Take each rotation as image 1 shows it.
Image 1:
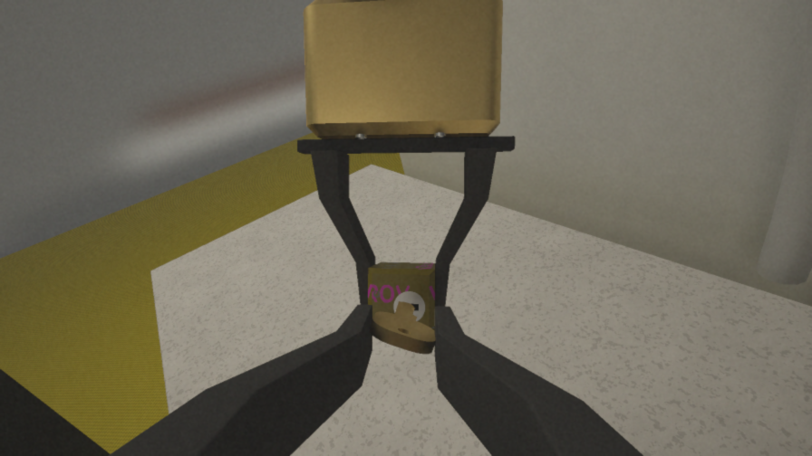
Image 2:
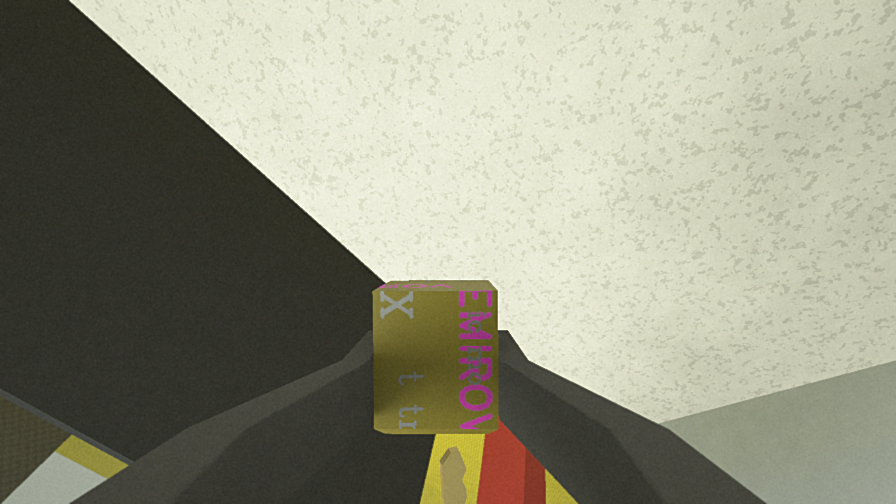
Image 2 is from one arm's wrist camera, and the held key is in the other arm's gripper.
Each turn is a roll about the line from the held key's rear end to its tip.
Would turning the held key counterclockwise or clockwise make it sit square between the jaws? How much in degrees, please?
17° counterclockwise
